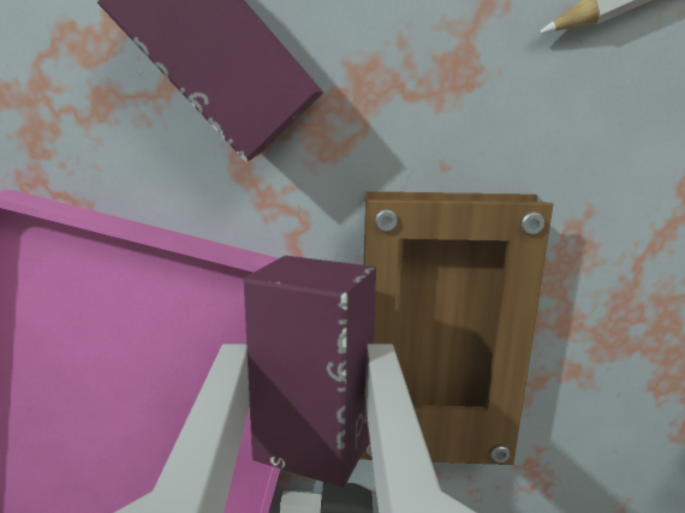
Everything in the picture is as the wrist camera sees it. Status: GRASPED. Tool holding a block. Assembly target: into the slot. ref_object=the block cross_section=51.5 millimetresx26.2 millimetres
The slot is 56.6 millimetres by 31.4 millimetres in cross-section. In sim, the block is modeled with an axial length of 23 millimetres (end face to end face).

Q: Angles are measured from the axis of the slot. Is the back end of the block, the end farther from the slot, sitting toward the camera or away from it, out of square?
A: Toward the camera

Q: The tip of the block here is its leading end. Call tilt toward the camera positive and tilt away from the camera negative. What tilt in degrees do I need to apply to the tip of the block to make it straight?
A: +5°

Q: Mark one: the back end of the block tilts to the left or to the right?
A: left

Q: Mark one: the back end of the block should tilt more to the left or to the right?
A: right

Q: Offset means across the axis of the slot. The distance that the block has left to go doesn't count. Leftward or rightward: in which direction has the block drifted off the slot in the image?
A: Leftward

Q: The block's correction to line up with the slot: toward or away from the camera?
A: Away

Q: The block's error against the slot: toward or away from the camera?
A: Toward

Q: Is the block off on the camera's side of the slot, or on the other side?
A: the camera's side
